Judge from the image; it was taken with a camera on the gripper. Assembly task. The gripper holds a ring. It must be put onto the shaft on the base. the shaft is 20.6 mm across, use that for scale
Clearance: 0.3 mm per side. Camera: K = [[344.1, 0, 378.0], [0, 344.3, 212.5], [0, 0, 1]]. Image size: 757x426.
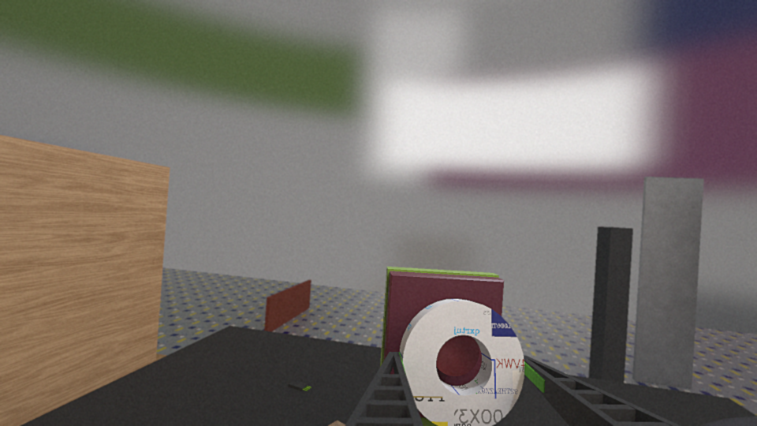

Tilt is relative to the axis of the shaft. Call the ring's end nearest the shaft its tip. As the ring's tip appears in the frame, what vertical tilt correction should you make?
Tip tilted up

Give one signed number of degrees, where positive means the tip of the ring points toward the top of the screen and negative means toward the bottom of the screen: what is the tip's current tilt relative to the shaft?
-9

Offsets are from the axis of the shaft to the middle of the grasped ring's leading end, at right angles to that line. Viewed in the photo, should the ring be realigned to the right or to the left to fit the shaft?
Right

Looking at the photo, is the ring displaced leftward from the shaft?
Yes

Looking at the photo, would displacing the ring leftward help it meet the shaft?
No

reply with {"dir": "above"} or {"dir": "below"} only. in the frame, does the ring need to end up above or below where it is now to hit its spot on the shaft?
{"dir": "below"}

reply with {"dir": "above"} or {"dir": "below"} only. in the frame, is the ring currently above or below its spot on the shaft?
{"dir": "above"}

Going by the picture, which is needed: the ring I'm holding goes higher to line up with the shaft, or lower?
lower
